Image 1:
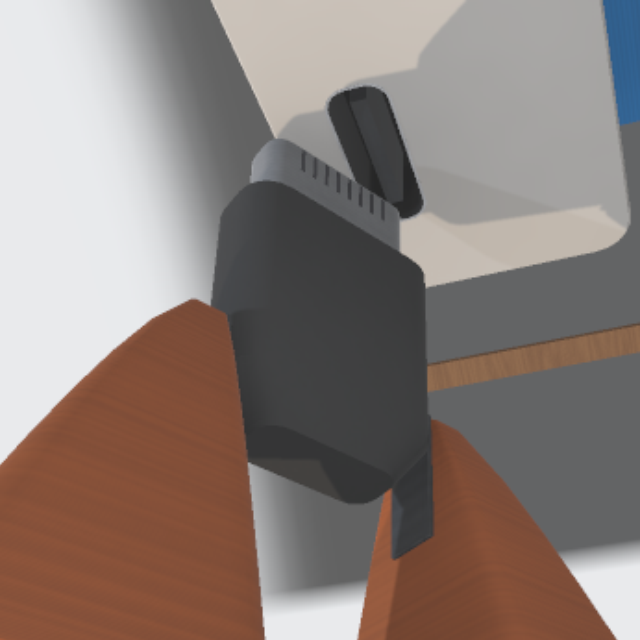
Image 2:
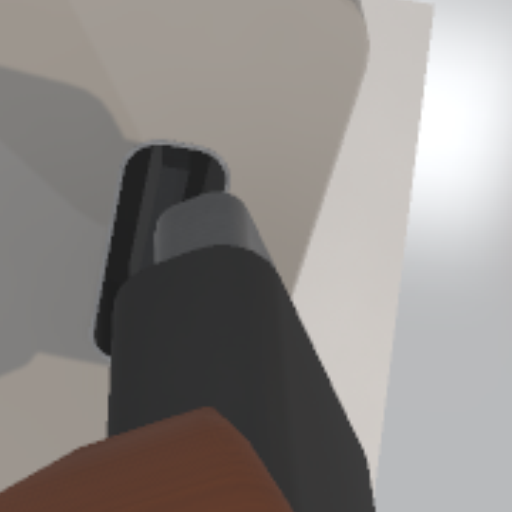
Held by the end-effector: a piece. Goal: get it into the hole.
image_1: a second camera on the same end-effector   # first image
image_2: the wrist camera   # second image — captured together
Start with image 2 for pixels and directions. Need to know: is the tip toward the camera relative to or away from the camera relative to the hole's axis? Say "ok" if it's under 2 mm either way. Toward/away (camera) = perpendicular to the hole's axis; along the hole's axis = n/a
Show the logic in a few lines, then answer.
Image 2: tip at [242, 300], hole at [156, 262]
Image 1: tip at [328, 191], hole at [377, 158]
Let g be the gap along the axis, d the offset away from image 2's camera, and s the offset to the right in image 2
s ≈ 6.5 mm
In image 2 it looks 2.7 mm out along the axis: 0.59 g + 0.8 d - 0.05 s = 2.7
In image 1 it looks 3.9 mm out along the axis: 0.64 g - 0.67 d + 0.39 s = 3.9
Solving: g = 3.4 mm, d = 1.2 mm
=> ok

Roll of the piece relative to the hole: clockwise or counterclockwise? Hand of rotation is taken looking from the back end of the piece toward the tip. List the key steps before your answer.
Across its tip, its midline runs from [200, 314] to [284, 285]
Matched to the hole, that would run from [197, 293] to [286, 306]
So it's rolled about 35° counterclockwise
=> counterclockwise
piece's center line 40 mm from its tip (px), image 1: [317, 452]
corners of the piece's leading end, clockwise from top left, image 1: [275, 130], [407, 213], [374, 244], [244, 167]
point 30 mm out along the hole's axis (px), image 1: [376, 342]
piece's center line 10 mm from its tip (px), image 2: [247, 389]
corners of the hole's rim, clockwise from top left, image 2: [129, 138], [233, 155], [178, 368], [89, 355]
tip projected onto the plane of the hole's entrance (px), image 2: [240, 272]
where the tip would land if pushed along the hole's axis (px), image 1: [328, 172]

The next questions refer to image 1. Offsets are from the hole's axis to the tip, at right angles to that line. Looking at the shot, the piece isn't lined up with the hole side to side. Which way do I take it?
Right

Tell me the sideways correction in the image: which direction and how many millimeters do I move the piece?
Right, 6.1 mm

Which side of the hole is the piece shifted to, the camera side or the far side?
The far side, 2.4 mm.

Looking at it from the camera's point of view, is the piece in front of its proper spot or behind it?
behind
